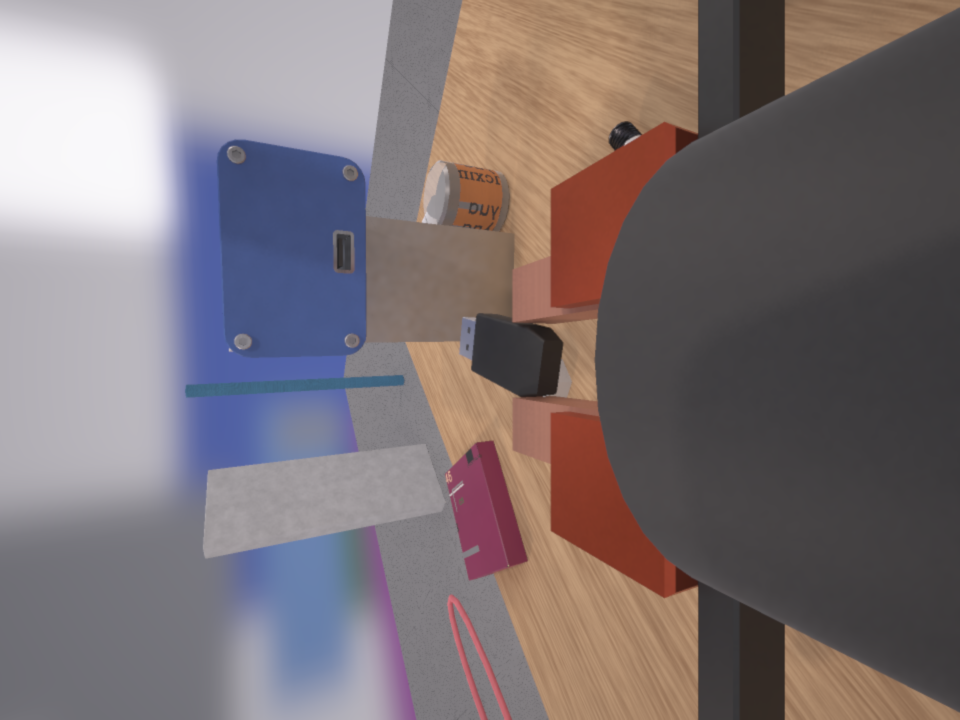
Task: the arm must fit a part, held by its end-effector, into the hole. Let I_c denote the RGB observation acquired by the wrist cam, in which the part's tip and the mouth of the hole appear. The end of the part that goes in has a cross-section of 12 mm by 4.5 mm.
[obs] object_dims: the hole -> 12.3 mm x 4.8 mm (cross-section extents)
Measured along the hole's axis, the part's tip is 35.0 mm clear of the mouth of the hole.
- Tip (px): [466, 335]
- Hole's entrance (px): [343, 252]
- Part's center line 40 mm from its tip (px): [538, 363]
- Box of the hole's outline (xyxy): [336, 233, 351, 270]
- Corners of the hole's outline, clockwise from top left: [336, 233], [350, 234], [351, 270], [337, 269]
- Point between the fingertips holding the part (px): [530, 360]
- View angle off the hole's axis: 12 deg
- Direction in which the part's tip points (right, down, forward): [-0.45, -0.21, 0.86]
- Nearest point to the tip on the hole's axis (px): [366, 236]
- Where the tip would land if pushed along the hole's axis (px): [428, 331]
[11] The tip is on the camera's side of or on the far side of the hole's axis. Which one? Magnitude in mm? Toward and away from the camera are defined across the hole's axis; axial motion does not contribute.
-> Far side, 26.3 mm
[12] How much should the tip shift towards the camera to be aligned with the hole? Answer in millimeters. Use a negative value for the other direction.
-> 26.3
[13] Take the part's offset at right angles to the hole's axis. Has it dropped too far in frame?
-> Yes
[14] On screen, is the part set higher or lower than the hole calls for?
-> lower
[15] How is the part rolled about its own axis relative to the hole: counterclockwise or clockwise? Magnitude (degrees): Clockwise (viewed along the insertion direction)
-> Clockwise, 2 deg
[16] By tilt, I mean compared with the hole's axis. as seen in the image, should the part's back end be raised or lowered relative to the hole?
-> it should be raised.
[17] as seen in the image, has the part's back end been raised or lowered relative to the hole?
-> it's been lowered.
